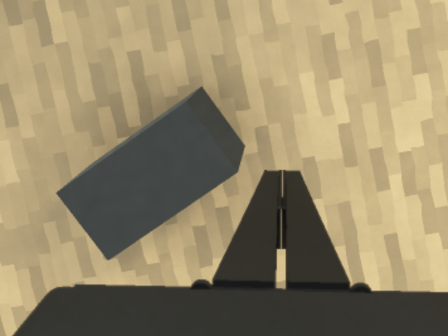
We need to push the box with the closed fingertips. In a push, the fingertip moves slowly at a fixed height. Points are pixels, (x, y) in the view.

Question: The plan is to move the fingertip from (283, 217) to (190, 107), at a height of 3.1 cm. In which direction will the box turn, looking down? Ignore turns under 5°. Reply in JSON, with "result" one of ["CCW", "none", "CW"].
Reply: {"result": "CCW"}
